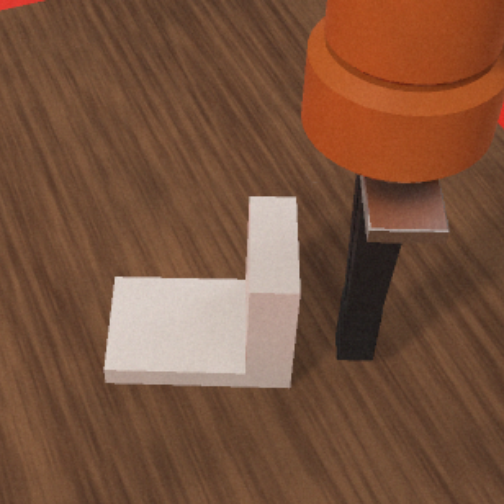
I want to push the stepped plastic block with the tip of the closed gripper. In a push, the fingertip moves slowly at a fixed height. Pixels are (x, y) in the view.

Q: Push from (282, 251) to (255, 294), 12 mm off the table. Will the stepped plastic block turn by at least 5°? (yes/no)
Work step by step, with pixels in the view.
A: In the view, it goes mostly down.
The center of mass is at (238, 305). Projected to the push's height, it's at (238, 321).
The push's line passes through the center of mass.
Pushing down, through the center of mass, slides it with almost no turn.
Answer: no
